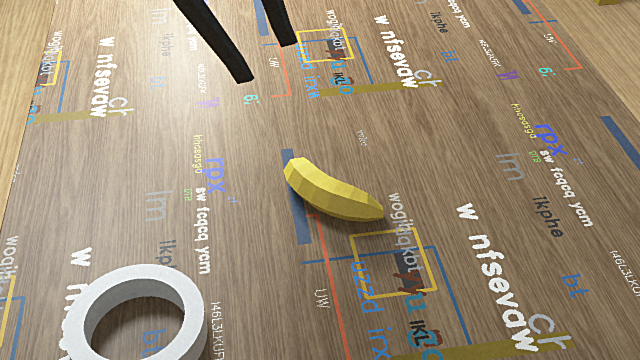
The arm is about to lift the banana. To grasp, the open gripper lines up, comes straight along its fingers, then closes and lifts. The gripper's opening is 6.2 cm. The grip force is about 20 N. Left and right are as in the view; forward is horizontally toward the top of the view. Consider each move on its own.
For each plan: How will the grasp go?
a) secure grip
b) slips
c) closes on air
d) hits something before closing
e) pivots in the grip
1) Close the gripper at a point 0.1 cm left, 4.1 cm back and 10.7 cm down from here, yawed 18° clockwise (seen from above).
d
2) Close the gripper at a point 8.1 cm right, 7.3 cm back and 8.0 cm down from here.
c
